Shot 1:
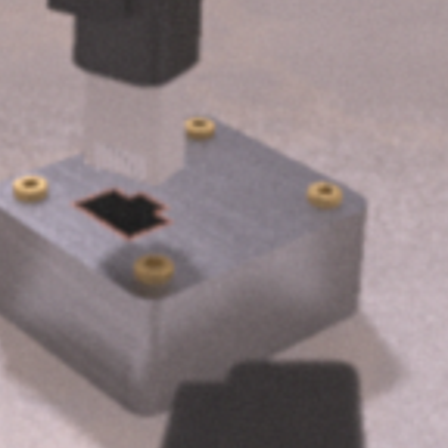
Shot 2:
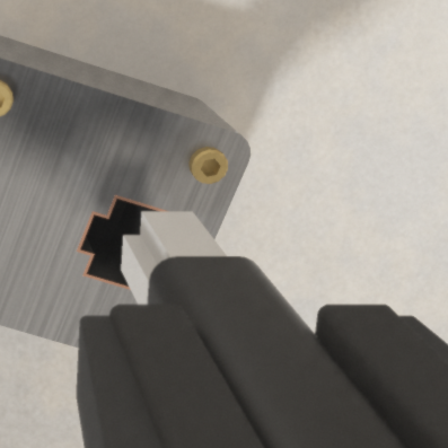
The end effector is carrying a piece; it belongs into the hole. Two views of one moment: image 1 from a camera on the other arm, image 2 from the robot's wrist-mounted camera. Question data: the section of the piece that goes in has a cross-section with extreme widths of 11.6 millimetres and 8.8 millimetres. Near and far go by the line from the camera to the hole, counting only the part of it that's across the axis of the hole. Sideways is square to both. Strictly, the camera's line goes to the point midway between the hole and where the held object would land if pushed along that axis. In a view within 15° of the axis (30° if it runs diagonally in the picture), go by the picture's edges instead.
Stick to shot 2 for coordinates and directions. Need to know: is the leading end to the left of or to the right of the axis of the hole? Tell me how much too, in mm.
4.0 mm right

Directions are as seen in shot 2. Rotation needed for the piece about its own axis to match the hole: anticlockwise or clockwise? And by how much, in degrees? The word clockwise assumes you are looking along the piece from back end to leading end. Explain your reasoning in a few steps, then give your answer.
Across its leading end, its midline runs from [130, 251] to [196, 251]
Matched to the hole, that would run from [132, 242] to [194, 261]
So it's rolled about 18° anticlockwise
Answer: 18 deg clockwise
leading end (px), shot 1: [133, 166]
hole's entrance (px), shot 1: [121, 213]
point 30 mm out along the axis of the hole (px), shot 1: [127, 13]
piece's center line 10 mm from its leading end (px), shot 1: [135, 98]
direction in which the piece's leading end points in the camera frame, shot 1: [-0.06, 0.94, 0.32]
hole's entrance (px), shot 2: [125, 243]
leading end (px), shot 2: [163, 251]
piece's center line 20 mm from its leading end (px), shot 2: [215, 335]
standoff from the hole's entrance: 9.5 mm
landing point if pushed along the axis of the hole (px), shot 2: [144, 221]
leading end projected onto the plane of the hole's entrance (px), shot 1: [131, 227]
